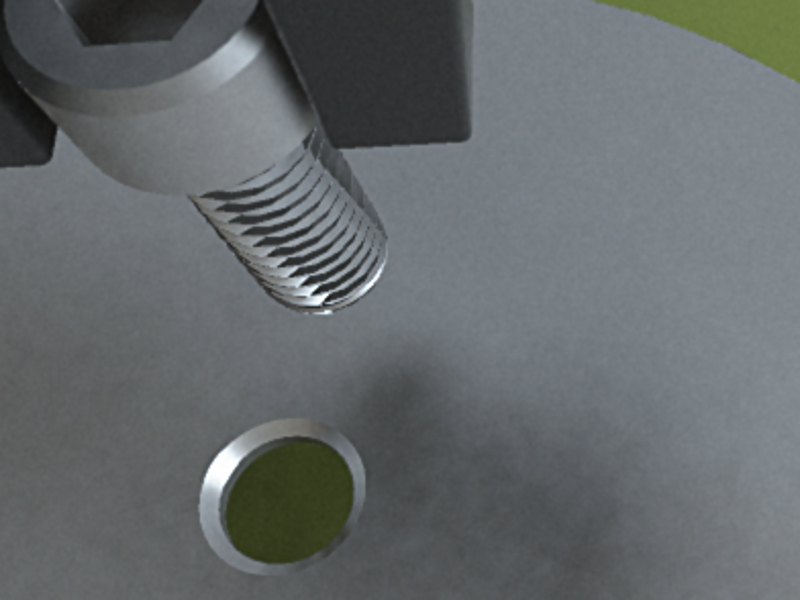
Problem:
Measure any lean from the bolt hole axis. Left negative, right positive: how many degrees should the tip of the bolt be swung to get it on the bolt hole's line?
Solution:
-3°

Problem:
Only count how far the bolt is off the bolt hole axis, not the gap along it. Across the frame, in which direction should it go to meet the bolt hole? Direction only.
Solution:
left

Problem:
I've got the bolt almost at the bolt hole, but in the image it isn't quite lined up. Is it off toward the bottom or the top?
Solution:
top

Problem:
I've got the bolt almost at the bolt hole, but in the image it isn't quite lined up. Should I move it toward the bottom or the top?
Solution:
bottom

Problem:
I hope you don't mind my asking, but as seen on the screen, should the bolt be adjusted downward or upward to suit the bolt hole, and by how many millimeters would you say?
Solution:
Downward, 17.0 mm
